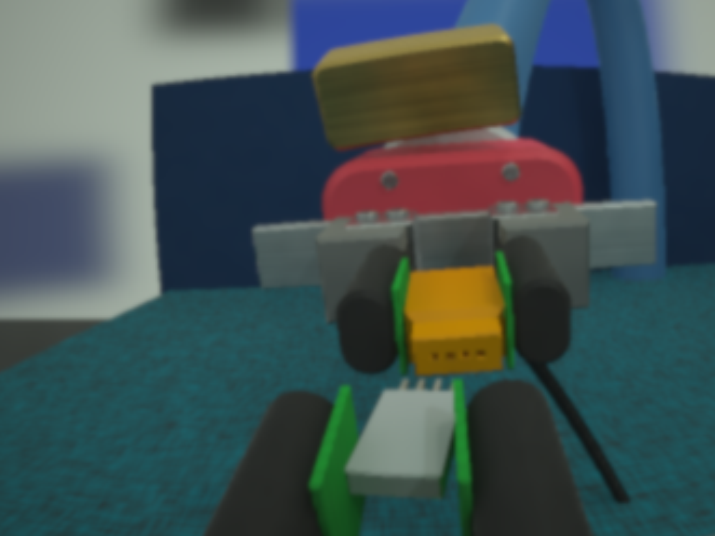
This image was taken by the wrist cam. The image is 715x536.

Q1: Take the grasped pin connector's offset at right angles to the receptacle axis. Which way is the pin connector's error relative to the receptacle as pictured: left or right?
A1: Left

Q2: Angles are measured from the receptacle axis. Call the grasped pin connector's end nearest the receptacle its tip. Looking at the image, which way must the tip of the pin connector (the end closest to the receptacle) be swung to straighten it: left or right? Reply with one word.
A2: left
